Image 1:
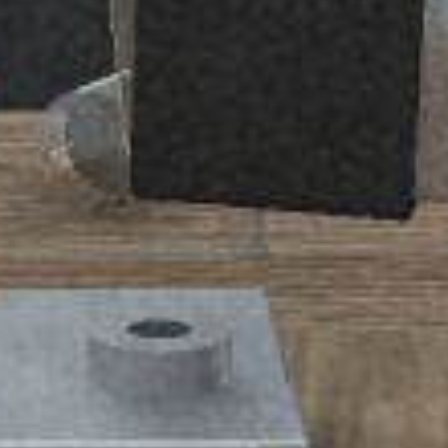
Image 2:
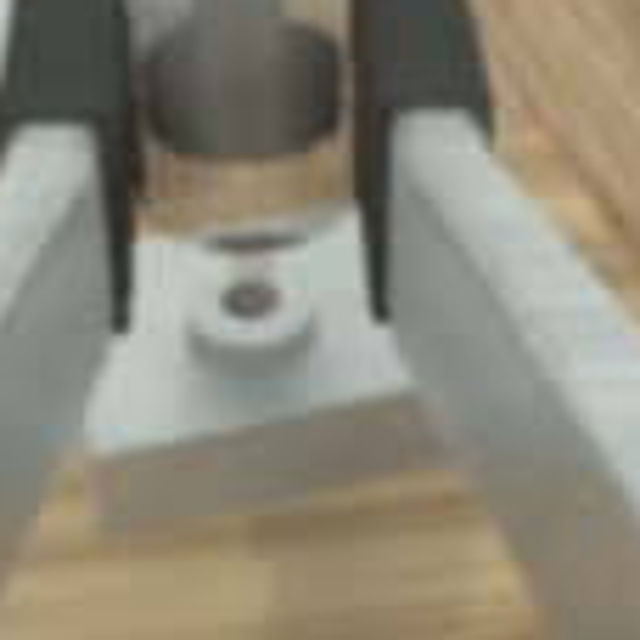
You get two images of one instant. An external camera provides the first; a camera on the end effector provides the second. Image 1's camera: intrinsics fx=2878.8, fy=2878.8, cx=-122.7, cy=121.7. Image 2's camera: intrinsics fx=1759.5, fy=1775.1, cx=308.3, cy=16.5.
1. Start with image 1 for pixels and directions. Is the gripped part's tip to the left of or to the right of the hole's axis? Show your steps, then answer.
Tip at [248, 268], hole at [159, 329]
Gap along the axis ≈ 6.5 mm
Pushed straight in, it lands at [247, 333]
Its miss has a component of 88.3 px right
Scale that way ≈ 10.42 px/mm
Offset = 88.3 / 10.42 = 8.5 mm
So: Right
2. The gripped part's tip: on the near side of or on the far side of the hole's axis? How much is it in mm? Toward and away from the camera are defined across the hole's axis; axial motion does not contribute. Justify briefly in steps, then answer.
Image 1: tip at [248, 268], hole at [159, 329]
Image 2: tip at [254, 304], hole at [250, 299]
Let g be the gap along the axis, d the offset away from image 1's camera, and s the offset to the right in image 1
s ≈ 8.5 mm
In image 1 it looks 5.8 mm out along the axis: 0.95 g + 0.3 d = 5.8
In image 2 it looks 0.4 mm across the axis (right is positive): 0.99 d + 0.16 s = 0.4
Solving: g = 6.4 mm, d = -1.0 mm
So: Near side, 1.0 mm
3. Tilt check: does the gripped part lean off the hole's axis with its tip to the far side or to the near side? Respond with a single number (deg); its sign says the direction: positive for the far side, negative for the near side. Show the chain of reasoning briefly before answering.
Tip at [248, 268]
10 mm back along its center line: [238, 167]
If it were straight, that would be at [249, 167]
The difference has a component of 0.1 px to the far side
At about 2.63 px/mm, that's 0.1 / 2.63 = 0.0 mm
Its rear end leans asin(0.0 / 10) = 0° that way
So: 0
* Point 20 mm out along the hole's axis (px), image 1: [159, 128]
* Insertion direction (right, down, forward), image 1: [0.02, 0.97, 0.23]
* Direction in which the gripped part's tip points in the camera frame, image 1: [0.12, 0.97, 0.22]
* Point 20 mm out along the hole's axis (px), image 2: [243, 142]
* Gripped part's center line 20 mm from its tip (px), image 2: [245, 126]
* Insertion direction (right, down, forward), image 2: [0.01, 0.86, 0.51]
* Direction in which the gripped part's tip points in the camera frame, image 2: [0.03, 0.91, 0.42]
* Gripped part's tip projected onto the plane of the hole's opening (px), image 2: [256, 354]
